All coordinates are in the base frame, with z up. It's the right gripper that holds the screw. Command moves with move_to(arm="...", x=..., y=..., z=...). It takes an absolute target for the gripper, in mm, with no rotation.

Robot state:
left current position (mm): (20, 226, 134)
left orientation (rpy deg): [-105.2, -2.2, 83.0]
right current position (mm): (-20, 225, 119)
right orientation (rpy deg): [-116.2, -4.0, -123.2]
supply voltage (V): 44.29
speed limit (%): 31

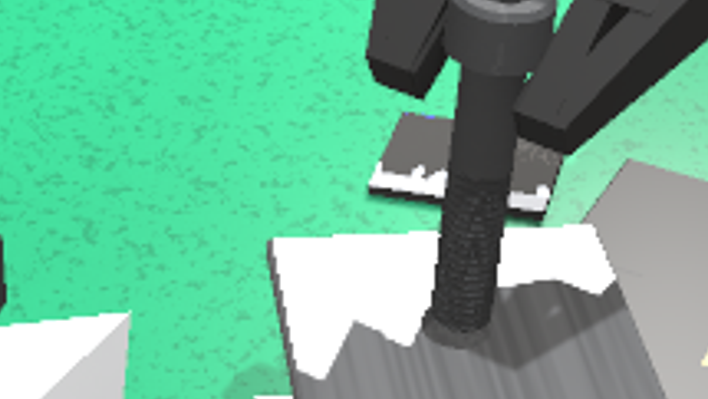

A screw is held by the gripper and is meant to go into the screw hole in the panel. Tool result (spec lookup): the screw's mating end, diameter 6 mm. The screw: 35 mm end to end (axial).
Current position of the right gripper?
(-20, 225, 119)
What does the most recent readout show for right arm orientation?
[-116.2, -4.0, -123.2]
